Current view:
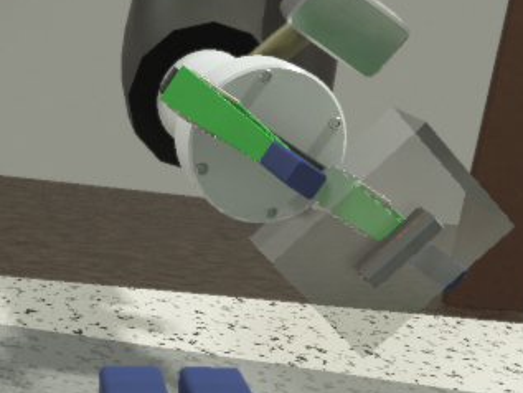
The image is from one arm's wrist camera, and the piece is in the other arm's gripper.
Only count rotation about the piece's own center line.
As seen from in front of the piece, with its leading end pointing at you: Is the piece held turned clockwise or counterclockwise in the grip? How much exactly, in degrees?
clockwise, 13°
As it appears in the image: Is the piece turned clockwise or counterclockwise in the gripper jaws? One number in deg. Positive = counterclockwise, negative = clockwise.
-13
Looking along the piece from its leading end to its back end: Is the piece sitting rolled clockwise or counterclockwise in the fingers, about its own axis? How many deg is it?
clockwise, 13°
